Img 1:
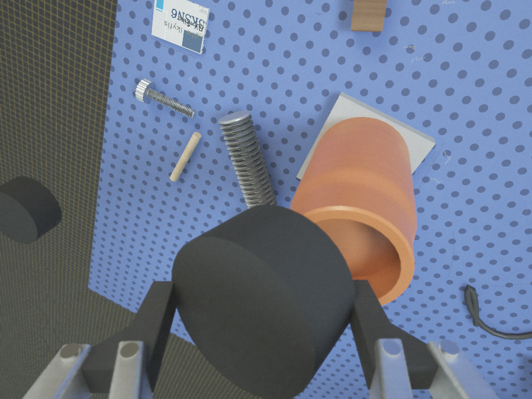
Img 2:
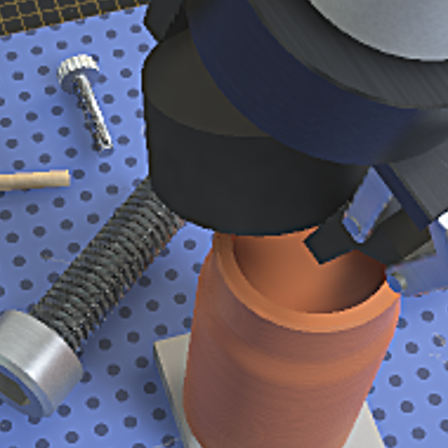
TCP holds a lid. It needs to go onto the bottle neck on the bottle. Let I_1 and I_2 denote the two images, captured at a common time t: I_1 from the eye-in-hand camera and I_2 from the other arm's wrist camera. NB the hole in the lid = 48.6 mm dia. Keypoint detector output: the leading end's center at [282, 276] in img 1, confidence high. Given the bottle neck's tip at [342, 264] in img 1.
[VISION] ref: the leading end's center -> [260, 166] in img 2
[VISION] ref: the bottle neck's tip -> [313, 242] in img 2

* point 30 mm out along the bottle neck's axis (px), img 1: [331, 331]
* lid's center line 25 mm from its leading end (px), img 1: [237, 316]
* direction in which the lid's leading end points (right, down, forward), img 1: [0.57, -0.32, 0.75]
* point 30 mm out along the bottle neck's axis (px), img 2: [333, 170]
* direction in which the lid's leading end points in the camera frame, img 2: [0.09, 0.73, 0.68]
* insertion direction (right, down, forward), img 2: [0.00, 0.46, 0.89]
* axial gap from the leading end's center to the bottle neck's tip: 10.8 mm
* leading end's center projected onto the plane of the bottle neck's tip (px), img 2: [255, 191]
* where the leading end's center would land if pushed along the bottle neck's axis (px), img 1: [290, 256]
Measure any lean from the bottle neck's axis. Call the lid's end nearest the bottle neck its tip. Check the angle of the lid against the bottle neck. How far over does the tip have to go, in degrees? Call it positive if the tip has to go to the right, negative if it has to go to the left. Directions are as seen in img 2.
-10°
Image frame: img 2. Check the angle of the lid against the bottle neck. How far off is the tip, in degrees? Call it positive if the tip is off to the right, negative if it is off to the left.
+10°
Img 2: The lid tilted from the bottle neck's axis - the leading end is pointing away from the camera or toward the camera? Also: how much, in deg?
toward, 17°
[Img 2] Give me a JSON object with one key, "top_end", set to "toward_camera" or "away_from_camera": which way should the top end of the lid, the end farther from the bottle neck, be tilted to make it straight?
{"top_end": "toward_camera"}
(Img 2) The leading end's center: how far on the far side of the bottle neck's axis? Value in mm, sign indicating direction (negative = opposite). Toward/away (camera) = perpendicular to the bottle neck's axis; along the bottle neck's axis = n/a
10.8
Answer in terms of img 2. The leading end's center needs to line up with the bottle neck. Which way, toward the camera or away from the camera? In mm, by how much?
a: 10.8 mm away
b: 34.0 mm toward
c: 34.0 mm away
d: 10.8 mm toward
d
